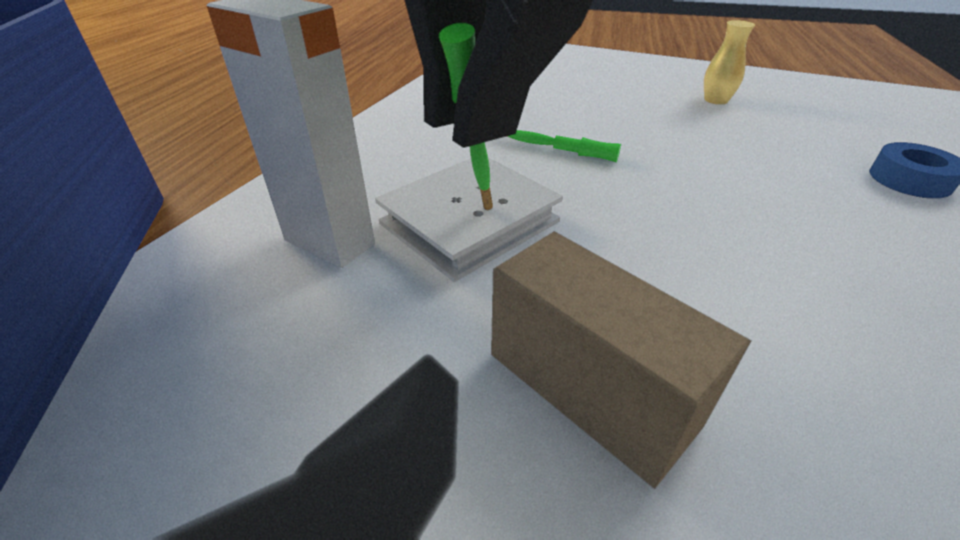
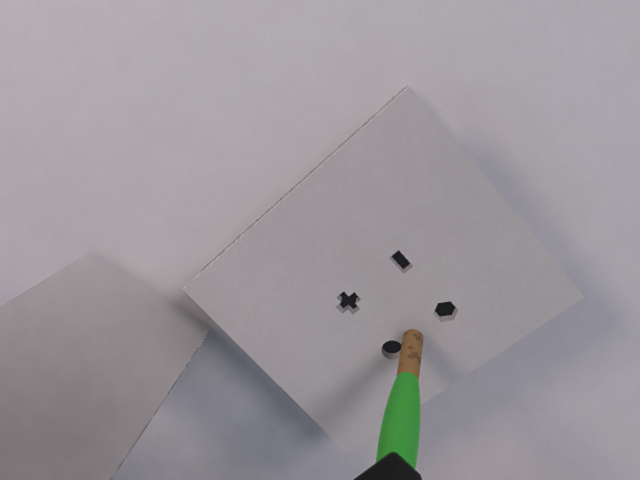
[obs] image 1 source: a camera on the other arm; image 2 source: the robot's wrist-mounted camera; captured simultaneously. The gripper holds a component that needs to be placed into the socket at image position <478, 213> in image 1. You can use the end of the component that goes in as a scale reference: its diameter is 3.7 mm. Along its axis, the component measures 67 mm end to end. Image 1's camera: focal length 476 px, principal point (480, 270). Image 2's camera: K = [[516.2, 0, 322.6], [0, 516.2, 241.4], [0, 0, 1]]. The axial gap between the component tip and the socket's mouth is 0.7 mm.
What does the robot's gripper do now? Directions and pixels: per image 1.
Tilt the component's rear end 8° right and 15° farther from the camera, pivoting on its tip. Shift the component 3.7 mm left and 3.5 mm closer to the camera. Then slide it straight in.
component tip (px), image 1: (488, 206)
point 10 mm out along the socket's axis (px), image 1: (478, 189)
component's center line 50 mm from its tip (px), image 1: (467, 89)
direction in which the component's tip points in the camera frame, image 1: [0.14, 0.56, 0.81]
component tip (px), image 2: (413, 336)
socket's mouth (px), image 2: (392, 350)
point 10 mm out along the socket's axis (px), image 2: (393, 379)
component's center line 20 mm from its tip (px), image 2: (400, 425)
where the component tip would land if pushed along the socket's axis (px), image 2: (413, 334)
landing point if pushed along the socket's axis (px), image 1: (488, 208)
